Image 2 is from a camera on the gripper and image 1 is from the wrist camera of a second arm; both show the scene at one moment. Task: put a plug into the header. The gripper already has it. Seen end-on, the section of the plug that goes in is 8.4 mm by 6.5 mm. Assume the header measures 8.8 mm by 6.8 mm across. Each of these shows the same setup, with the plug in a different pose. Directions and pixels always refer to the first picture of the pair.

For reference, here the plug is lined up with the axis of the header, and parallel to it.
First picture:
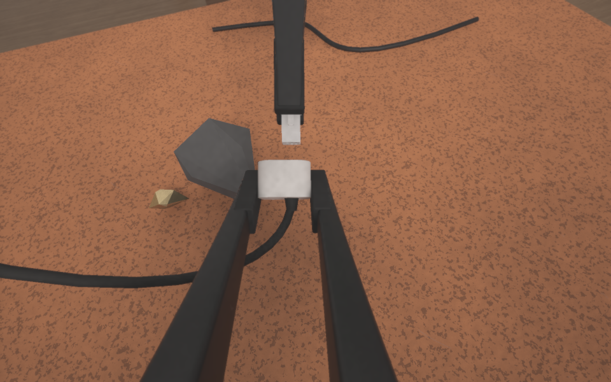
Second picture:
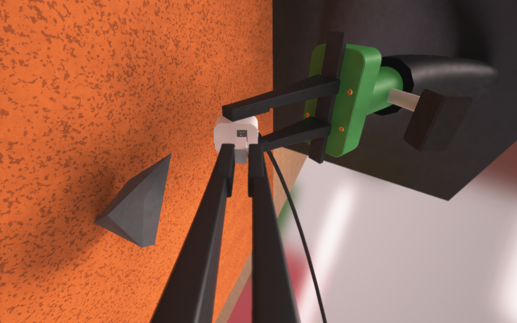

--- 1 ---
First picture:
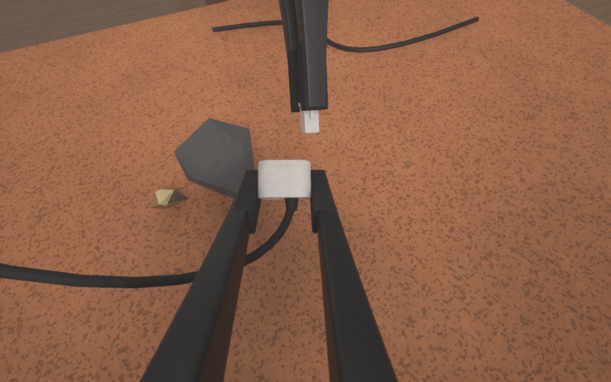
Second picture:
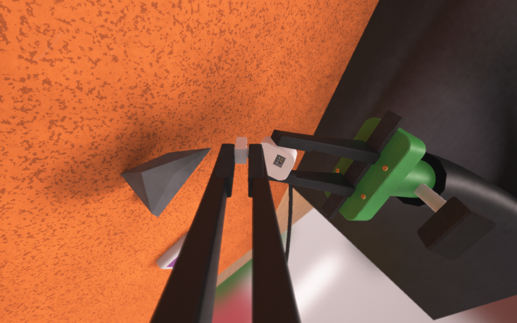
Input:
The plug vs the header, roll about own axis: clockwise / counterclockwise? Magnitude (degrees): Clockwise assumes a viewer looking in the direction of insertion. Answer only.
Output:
19° counterclockwise
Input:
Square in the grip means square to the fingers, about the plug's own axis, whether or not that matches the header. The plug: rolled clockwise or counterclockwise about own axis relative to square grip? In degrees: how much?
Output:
1° clockwise
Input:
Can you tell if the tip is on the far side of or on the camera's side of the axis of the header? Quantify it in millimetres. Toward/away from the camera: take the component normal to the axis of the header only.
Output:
27 mm to the far side

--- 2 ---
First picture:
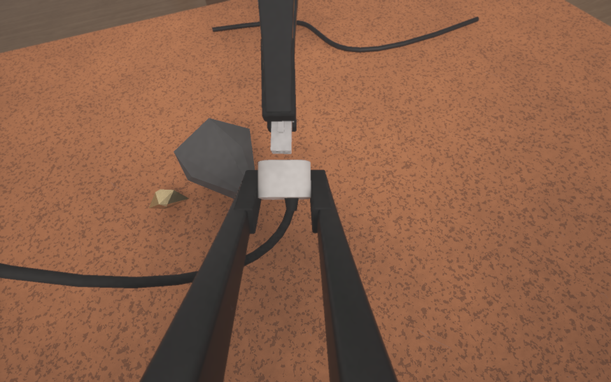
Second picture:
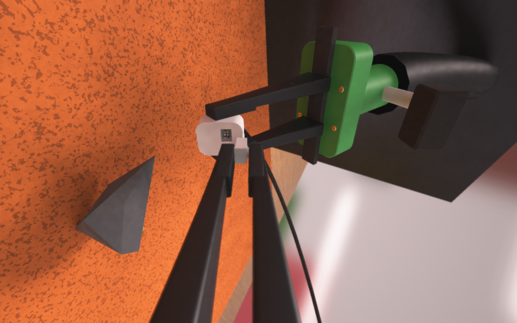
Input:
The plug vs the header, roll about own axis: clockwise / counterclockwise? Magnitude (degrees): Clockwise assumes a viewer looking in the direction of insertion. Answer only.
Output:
1° clockwise
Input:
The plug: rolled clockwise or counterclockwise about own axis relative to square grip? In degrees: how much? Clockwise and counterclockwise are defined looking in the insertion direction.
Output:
0°
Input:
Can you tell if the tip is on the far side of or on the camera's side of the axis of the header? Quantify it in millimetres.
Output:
10 mm to the camera's side

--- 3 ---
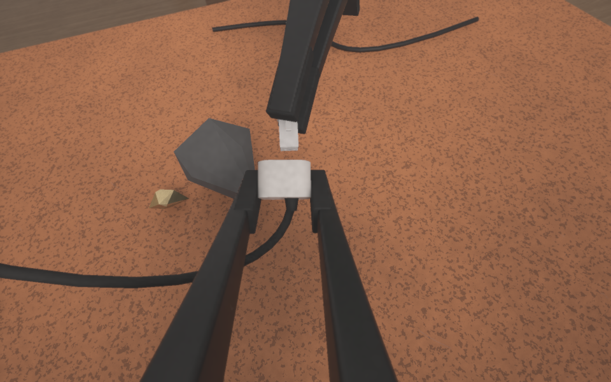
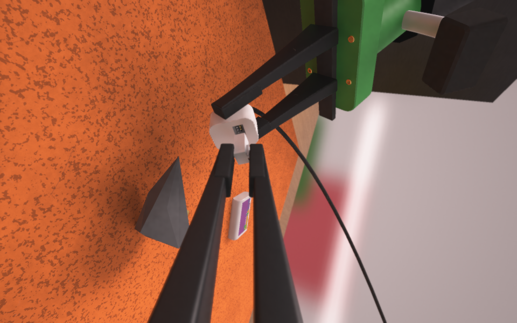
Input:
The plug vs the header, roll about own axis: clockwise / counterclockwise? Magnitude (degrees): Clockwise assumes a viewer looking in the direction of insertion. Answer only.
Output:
2° counterclockwise
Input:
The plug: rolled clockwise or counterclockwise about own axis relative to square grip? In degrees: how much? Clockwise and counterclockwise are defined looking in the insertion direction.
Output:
16° counterclockwise
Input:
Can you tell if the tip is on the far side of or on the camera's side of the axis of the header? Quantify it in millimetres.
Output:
1 mm to the camera's side

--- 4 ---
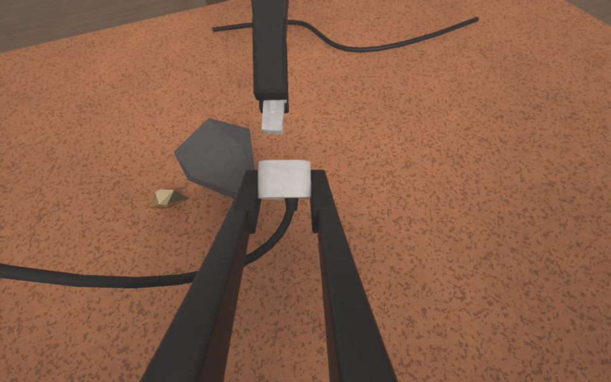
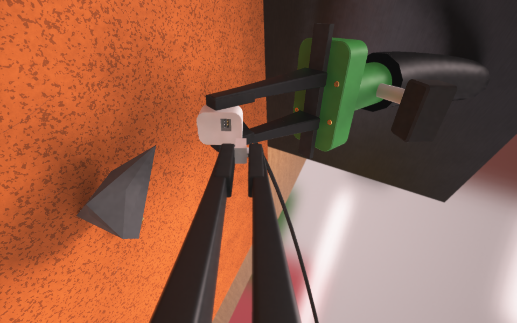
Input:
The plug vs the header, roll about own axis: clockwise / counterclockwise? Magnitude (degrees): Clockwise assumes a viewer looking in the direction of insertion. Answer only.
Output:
0°
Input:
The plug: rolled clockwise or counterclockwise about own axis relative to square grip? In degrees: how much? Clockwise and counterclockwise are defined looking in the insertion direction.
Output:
0°
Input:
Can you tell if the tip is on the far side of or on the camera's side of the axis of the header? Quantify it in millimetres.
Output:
10 mm to the camera's side

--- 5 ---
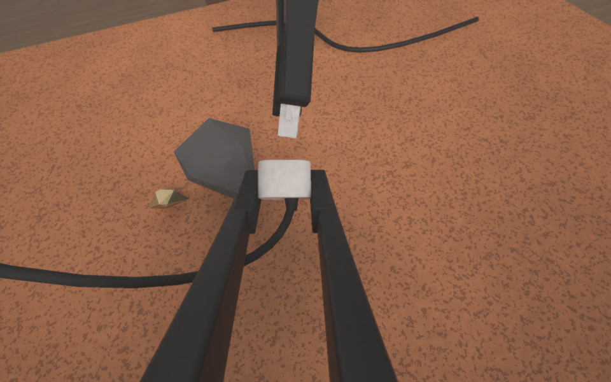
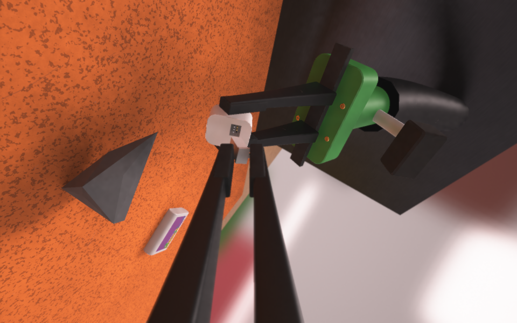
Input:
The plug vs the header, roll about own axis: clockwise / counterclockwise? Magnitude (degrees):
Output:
3° clockwise
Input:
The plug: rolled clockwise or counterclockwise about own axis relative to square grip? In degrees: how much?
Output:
15° clockwise
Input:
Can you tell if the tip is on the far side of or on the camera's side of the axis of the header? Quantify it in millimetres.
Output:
1 mm to the camera's side
